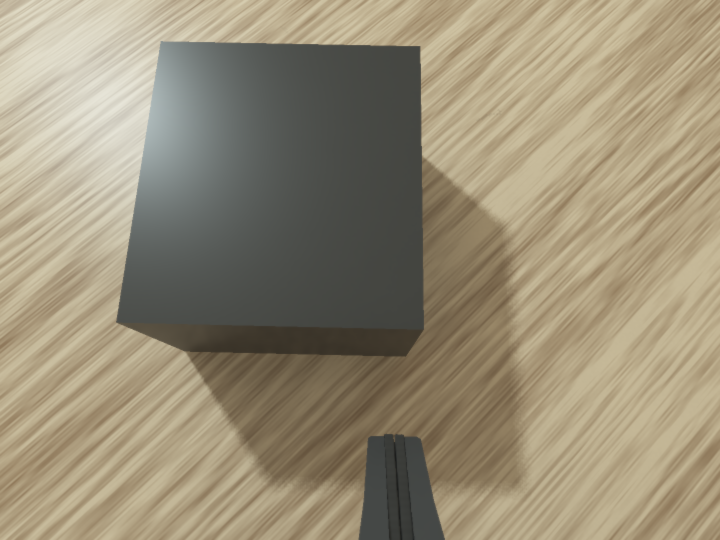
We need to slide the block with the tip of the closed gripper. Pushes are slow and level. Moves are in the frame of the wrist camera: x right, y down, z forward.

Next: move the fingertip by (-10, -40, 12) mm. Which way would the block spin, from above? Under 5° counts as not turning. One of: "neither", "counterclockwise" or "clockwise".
counterclockwise

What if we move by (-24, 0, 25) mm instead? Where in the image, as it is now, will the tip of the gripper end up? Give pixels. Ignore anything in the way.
(281, 412)
